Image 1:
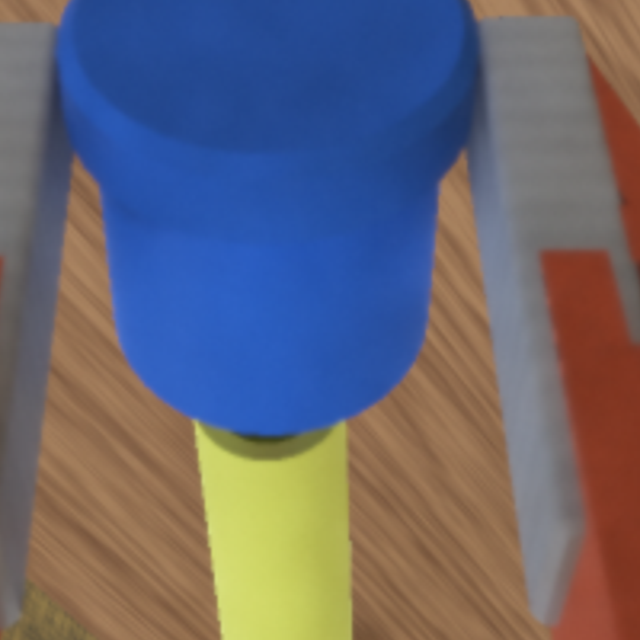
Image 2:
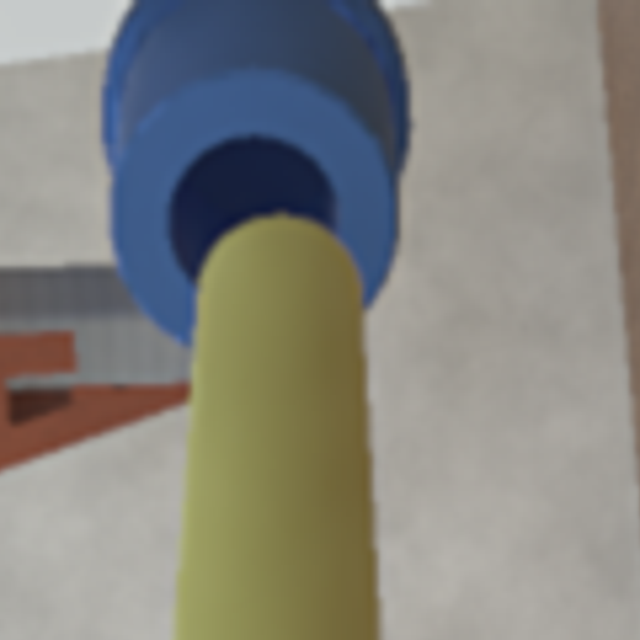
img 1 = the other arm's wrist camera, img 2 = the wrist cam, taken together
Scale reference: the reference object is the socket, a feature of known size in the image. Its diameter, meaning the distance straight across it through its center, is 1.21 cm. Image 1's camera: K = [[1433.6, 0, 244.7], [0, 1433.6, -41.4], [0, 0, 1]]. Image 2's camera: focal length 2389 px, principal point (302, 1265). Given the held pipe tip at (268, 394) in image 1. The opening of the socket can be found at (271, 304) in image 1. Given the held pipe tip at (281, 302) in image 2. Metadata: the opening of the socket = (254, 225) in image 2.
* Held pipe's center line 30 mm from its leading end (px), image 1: (286, 619)
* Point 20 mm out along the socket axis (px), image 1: (273, 483)
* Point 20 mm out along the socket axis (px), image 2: (252, 352)
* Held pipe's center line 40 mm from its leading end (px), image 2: (277, 589)
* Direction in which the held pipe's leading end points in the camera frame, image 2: [0.00, -0.68, 0.73]
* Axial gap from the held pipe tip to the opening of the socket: 12 mm
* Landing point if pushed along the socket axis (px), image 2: (280, 229)
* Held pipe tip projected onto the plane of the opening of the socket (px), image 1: (266, 282)
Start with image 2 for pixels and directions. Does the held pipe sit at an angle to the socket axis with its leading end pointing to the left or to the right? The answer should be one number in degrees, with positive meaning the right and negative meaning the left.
0
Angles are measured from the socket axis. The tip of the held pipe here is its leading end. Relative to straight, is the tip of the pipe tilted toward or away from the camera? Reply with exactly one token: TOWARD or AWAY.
AWAY
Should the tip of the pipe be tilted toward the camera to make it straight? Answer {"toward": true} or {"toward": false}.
{"toward": true}
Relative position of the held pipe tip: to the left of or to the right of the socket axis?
Right
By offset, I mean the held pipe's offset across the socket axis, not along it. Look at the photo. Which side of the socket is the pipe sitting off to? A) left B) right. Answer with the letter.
B
